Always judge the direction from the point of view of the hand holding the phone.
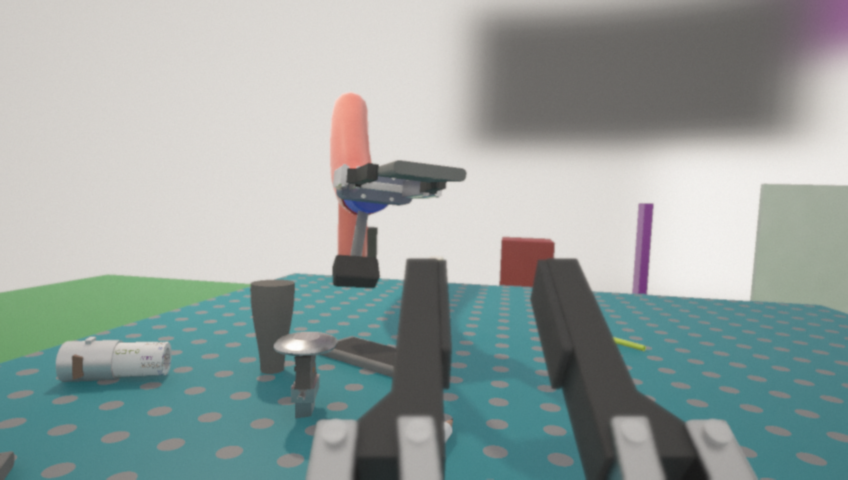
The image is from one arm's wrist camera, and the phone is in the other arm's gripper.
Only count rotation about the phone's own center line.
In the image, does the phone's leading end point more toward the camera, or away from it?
Toward

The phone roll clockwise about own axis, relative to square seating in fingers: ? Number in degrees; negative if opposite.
0
